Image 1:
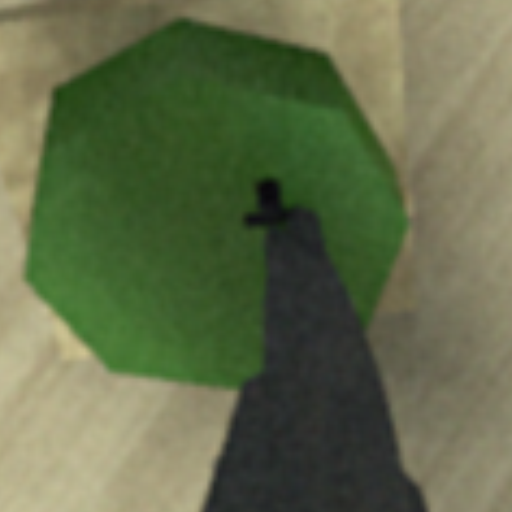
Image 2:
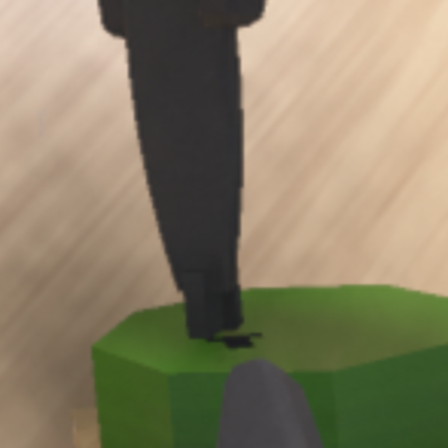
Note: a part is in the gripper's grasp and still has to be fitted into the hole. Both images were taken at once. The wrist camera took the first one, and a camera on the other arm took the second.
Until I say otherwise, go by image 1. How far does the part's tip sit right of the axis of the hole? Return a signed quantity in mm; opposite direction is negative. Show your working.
Tip at (296, 225), hole at (269, 202)
Gap along the axis ≈ 0.7 mm
Pushed straight in, it lands at (295, 222)
Its miss has a component of 22.5 px right
Scale that way ≈ 7.93 px/mm
Offset = 22.5 / 7.93 = 2.8 mm
So: 2.8

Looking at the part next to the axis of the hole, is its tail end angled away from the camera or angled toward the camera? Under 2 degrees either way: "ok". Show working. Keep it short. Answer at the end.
If it were straight, the part would be seen about 35° from end-on
It's seen about 36° from end-on
Its tail end leans 36 - 35 = 1° away from the camera, so its tip points toward the camera
So: ok

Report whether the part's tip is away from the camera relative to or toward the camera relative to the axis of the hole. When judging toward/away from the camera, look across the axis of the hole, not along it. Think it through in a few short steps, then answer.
Image 1: tip at (296, 225), hole at (269, 202)
Image 2: tip at (209, 333), hole at (237, 341)
Let g be the gap along the axis, d the offset away from image 1's camera, and s the offset to the right in image 1
s ≈ 2.8 mm
In image 1 it looks 3.3 mm out along the axis: 0.56 g + 0.83 d - 0.01 s = 3.3
In image 2 it looks 1.4 mm out along the axis: 0.97 g + 0.23 d - 0.04 s = 1.4
Solving: g = 0.7 mm, d = 3.5 mm
So: Away

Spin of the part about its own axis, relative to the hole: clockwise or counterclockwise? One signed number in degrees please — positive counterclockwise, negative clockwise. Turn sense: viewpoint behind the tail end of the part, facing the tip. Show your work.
Across its tip, its midline runs from (275, 217) to (316, 233)
Matched to the hole, that would run from (273, 228) to (319, 222)
So it's rolled about 34° clockwise
So: -34
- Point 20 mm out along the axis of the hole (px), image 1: (283, 302)
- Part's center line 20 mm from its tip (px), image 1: (314, 326)
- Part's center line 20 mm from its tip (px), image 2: (194, 175)
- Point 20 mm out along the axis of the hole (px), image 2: (223, 182)
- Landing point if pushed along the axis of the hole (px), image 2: (209, 338)
